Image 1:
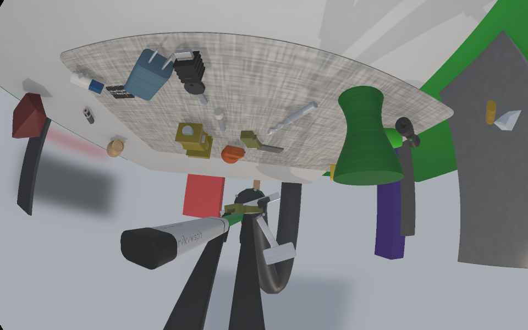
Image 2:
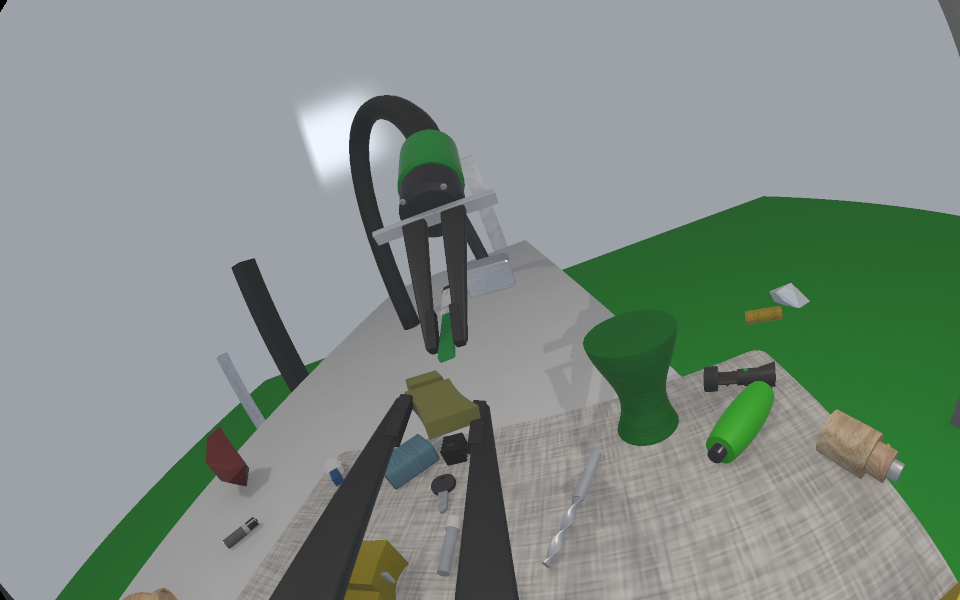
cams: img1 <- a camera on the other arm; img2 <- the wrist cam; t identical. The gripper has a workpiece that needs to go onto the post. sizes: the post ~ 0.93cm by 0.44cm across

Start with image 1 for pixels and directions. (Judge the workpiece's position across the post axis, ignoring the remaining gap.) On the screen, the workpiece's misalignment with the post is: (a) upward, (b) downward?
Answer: (a) upward
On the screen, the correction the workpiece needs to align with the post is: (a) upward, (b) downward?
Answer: (b) downward
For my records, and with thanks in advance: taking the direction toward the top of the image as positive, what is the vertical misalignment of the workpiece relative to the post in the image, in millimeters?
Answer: +4 mm
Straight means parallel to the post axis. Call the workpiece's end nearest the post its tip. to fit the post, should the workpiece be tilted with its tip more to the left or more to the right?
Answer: right
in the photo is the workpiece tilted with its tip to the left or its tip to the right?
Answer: left
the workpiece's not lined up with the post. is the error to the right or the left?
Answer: to the left
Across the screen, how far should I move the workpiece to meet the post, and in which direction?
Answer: 13 mm to the right
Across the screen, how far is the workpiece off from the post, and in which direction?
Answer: 13 mm to the left
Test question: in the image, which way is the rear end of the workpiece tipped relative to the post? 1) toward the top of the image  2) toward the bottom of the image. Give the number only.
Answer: 2
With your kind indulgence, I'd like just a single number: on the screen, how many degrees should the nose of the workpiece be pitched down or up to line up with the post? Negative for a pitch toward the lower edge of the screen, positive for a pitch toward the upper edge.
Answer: -2.0°
